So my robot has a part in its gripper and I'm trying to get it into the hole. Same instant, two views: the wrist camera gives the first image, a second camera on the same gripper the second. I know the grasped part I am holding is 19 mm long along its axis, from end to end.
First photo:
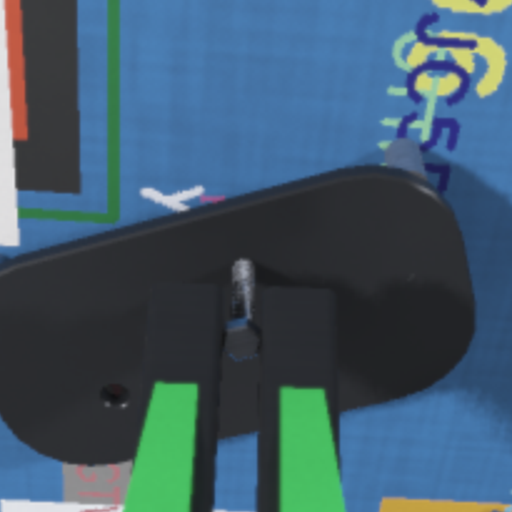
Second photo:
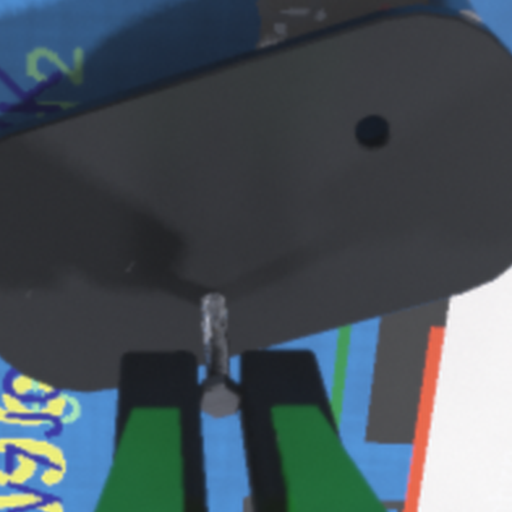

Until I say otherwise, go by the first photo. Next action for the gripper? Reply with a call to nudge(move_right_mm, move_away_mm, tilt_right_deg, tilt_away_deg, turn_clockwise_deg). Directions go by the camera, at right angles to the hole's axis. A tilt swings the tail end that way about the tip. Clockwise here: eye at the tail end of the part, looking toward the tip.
nudge(-17.3, 24.4, 2, 4, 0)
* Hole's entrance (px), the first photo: [115, 396]
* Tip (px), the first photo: [244, 268]
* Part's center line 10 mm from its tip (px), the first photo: [242, 305]
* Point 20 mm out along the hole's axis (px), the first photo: [104, 488]
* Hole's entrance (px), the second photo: [372, 132]
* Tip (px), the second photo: [213, 301]
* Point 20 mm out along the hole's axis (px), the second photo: [395, 212]
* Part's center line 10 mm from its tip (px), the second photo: [216, 351]
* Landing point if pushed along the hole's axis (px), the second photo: [213, 300]
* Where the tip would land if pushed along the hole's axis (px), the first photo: [244, 267]

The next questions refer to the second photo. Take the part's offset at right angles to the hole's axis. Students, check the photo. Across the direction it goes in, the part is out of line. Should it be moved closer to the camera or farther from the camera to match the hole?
Closer
